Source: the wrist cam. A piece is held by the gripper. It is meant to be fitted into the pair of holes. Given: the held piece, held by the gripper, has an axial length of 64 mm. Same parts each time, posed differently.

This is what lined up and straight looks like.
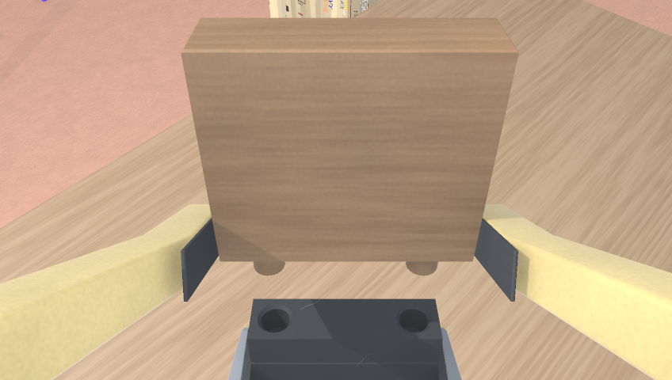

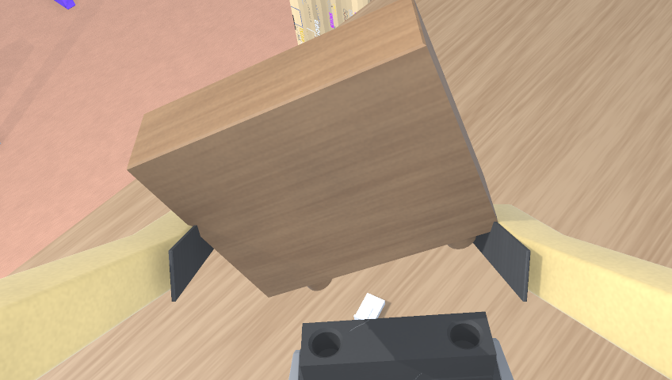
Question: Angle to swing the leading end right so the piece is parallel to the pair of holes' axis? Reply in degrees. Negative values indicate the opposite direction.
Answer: -19.3
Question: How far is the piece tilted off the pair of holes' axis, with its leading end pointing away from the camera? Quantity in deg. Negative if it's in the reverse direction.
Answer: 8.6
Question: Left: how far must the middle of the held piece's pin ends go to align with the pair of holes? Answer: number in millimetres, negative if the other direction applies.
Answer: -0.6
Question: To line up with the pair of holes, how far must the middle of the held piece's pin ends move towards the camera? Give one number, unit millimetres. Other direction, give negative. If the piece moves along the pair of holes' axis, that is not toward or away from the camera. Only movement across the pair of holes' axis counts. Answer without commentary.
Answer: 6.9
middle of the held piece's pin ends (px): x=388, y=258
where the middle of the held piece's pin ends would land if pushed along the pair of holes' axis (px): x=391, y=318
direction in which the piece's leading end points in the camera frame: [0.43, 0.60, 0.68]
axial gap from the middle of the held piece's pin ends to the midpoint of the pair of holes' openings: 26.4 mm

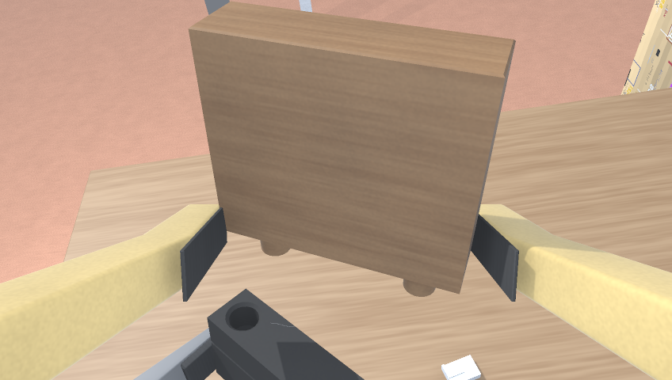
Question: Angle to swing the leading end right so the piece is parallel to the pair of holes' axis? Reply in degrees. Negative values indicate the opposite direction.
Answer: -2.3
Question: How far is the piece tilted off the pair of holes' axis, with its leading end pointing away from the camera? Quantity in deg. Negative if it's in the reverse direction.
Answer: -0.6
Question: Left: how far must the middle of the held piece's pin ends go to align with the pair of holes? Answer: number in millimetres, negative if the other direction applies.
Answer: 12.3
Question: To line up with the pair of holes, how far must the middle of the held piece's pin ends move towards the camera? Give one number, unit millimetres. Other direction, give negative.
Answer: 15.5
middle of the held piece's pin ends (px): x=344, y=265
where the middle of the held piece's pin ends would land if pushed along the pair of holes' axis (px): x=341, y=312
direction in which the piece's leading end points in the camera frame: [0.00, 0.79, 0.61]
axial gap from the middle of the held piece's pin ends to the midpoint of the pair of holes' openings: 19.1 mm

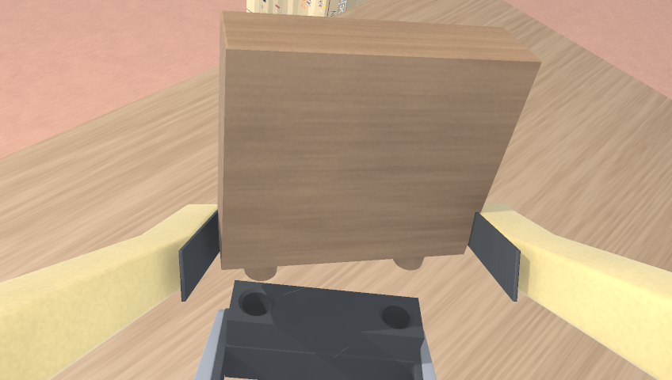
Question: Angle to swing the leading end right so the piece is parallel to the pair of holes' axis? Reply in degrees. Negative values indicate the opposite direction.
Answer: 0.0
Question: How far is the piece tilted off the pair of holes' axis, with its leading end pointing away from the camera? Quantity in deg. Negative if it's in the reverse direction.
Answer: 0.0
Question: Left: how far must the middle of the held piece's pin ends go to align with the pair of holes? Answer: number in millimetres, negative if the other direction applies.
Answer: 0.0
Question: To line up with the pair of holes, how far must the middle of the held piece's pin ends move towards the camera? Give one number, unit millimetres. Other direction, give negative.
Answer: 0.0
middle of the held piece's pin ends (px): x=336, y=265
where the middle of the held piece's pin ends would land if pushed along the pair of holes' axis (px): x=327, y=308
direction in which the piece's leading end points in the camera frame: [-0.14, 0.78, 0.61]
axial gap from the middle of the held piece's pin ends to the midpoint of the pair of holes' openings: 17.5 mm

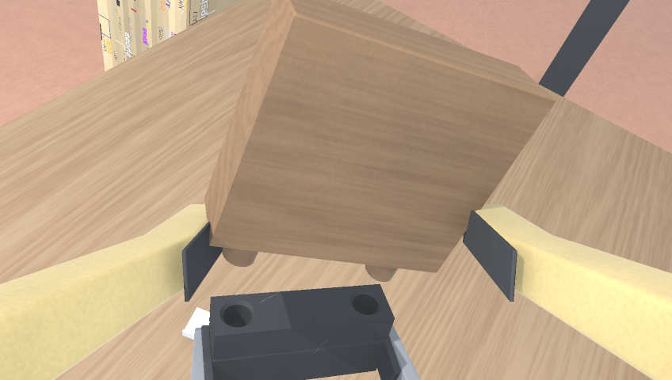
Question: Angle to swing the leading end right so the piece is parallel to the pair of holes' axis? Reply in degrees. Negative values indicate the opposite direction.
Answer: 12.3
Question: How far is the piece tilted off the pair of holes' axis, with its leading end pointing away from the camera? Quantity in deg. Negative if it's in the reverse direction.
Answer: -3.8
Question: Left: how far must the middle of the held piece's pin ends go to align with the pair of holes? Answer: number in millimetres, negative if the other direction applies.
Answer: -0.3
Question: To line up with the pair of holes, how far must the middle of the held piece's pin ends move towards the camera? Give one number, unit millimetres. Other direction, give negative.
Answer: -8.7
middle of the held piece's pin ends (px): x=312, y=264
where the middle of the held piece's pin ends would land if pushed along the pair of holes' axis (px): x=298, y=330
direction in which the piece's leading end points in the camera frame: [-0.38, 0.77, 0.51]
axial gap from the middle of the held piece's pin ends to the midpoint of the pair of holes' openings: 26.5 mm

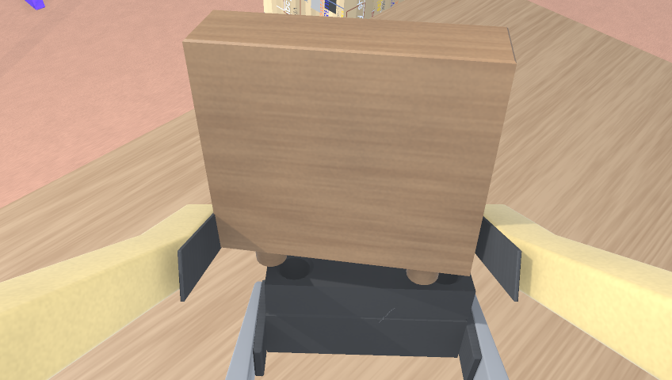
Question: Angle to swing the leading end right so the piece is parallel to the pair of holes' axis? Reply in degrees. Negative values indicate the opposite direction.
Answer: -2.4
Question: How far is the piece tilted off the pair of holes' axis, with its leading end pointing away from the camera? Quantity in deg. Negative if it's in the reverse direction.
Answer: 3.0
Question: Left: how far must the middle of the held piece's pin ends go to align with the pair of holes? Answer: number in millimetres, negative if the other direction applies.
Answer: -6.3
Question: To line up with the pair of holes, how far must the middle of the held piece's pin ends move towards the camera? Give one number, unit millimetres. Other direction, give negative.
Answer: -1.8
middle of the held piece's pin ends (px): x=345, y=265
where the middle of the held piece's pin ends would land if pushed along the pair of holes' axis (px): x=345, y=270
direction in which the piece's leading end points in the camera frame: [0.00, 0.79, 0.61]
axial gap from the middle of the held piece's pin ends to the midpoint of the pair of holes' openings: 1.7 mm

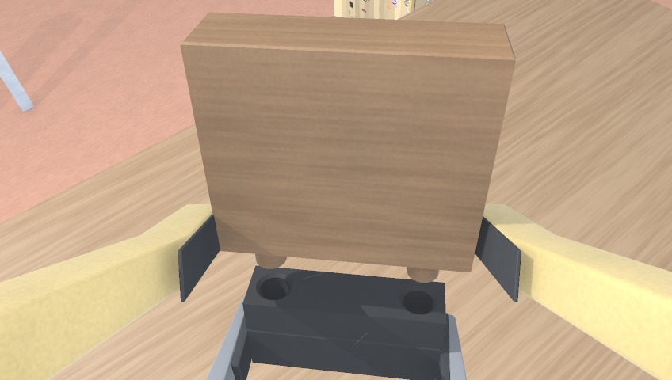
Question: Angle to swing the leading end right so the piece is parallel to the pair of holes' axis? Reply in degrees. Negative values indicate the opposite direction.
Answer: -0.2
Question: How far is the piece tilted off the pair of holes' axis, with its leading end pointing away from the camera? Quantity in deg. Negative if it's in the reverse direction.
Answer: 0.0
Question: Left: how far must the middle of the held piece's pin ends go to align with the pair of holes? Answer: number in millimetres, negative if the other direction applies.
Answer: 0.0
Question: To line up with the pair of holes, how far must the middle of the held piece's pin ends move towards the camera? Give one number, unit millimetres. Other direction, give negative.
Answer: 0.0
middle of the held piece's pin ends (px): x=345, y=265
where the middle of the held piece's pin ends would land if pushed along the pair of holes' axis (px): x=345, y=292
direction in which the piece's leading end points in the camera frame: [0.01, 0.79, 0.61]
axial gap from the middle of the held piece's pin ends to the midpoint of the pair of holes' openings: 10.7 mm

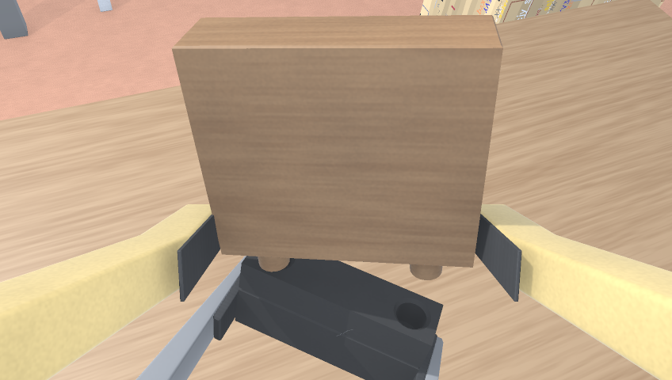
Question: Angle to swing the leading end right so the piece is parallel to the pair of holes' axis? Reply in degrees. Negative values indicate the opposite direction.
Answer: -14.7
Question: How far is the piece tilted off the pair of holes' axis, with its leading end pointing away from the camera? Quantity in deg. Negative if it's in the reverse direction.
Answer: -1.5
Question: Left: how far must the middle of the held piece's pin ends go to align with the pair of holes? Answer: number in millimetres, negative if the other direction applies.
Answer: 0.0
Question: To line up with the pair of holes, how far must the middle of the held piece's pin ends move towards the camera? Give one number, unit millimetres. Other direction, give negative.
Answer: 0.0
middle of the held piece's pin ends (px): x=348, y=266
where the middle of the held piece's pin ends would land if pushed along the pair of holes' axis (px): x=343, y=283
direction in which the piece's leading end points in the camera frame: [0.05, 0.80, 0.59]
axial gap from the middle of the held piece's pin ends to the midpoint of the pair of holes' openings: 7.5 mm
